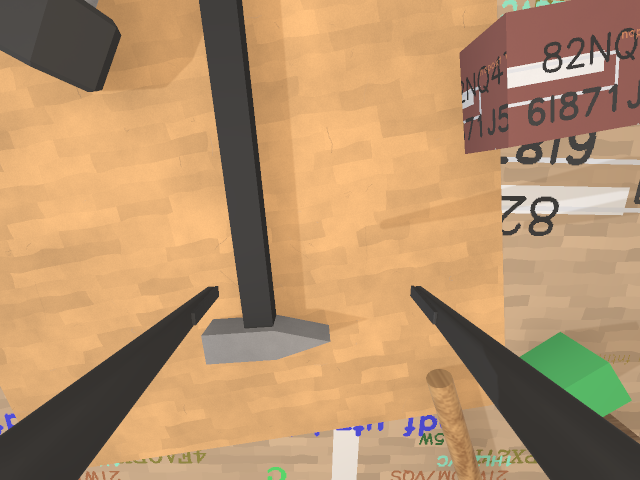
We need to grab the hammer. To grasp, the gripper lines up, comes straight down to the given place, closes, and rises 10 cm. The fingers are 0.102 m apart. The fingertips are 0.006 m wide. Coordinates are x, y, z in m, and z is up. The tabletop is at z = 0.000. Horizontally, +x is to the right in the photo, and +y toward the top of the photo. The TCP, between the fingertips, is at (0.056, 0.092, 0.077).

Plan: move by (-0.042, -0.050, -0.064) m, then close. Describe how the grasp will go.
It's held firmly, and lifts cleanly.

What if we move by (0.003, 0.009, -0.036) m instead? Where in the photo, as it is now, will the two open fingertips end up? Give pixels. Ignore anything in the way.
(240, 255) and (397, 255)

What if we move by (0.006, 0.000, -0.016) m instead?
(239, 279) and (411, 279)
